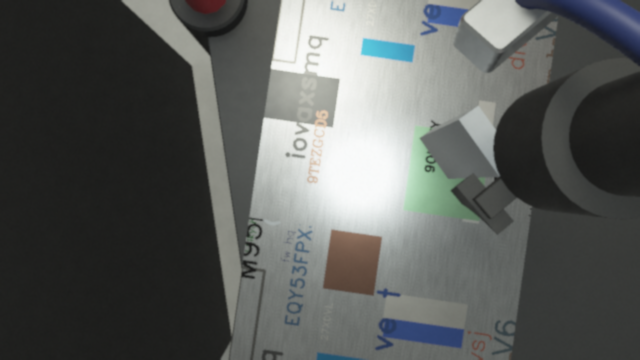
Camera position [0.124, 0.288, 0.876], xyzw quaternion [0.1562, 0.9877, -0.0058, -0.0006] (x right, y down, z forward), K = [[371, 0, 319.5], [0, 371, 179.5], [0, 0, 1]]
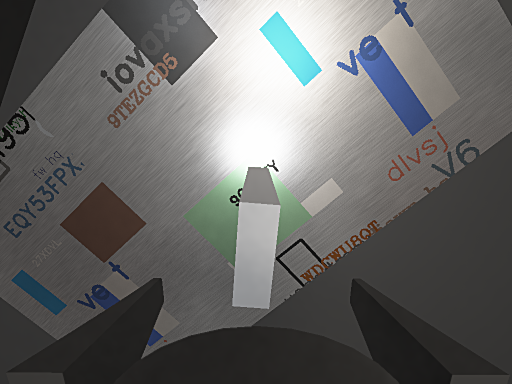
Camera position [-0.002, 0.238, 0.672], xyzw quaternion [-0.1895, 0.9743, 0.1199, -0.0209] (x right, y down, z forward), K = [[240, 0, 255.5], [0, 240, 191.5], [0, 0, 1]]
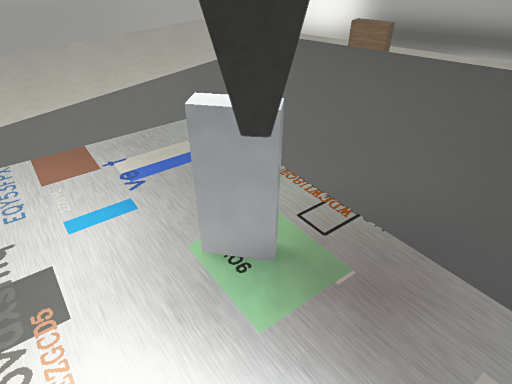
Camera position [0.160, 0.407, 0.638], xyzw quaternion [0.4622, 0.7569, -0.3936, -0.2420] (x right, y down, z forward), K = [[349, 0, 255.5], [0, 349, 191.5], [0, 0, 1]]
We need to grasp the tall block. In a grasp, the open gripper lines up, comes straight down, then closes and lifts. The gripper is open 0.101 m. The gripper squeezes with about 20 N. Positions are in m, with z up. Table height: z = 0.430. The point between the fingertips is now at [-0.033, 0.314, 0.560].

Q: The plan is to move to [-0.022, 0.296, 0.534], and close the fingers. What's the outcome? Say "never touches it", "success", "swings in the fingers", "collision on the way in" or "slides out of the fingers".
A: success

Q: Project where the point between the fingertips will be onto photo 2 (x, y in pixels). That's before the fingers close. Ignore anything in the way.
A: [252, 235]
